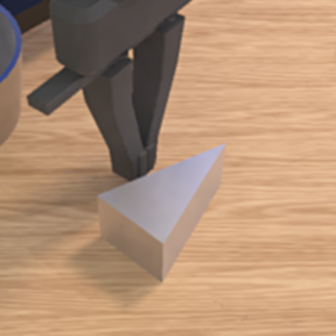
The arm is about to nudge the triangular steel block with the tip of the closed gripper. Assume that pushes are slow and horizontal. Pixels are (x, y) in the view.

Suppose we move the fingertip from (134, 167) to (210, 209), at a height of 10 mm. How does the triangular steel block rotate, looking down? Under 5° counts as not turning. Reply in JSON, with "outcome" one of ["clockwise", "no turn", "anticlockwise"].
{"outcome": "clockwise"}
